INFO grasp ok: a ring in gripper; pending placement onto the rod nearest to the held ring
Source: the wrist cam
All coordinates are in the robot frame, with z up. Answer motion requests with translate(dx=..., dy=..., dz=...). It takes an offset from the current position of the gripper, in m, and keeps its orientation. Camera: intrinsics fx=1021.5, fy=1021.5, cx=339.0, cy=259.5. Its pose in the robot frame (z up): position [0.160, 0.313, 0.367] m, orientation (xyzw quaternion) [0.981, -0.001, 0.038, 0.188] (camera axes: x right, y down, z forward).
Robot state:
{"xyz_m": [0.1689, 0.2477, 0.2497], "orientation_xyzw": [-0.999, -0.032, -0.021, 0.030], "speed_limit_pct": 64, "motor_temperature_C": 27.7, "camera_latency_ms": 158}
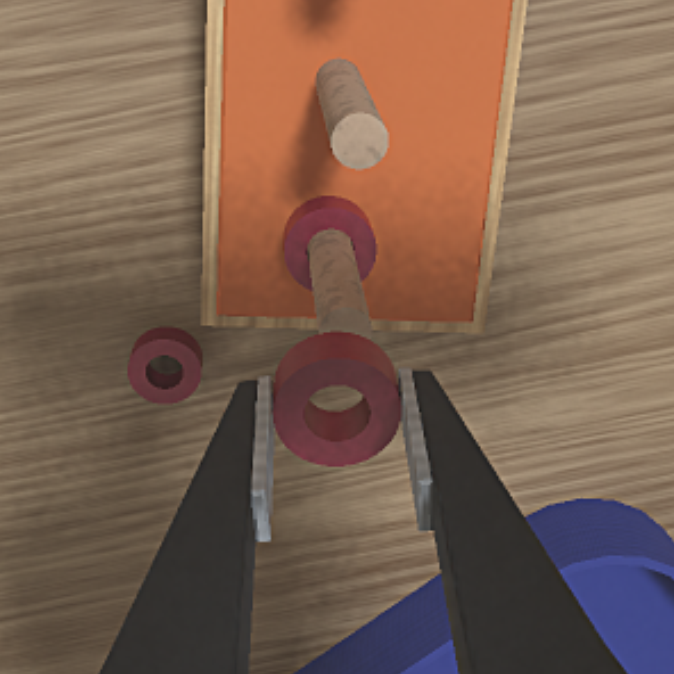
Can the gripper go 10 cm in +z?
translate(dx=0.0000, dy=0.0000, dz=0.1000)
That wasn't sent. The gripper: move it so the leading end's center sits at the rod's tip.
translate(dx=0.0026, dy=0.0003, dz=-0.0153)
